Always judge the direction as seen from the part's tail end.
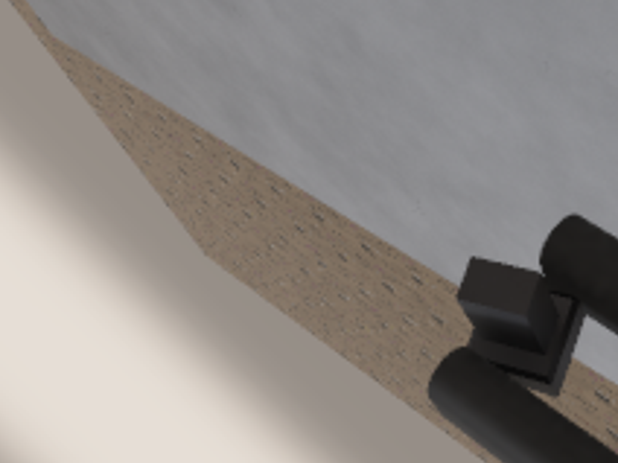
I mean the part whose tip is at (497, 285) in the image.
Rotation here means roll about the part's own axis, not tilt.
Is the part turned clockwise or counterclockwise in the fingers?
clockwise
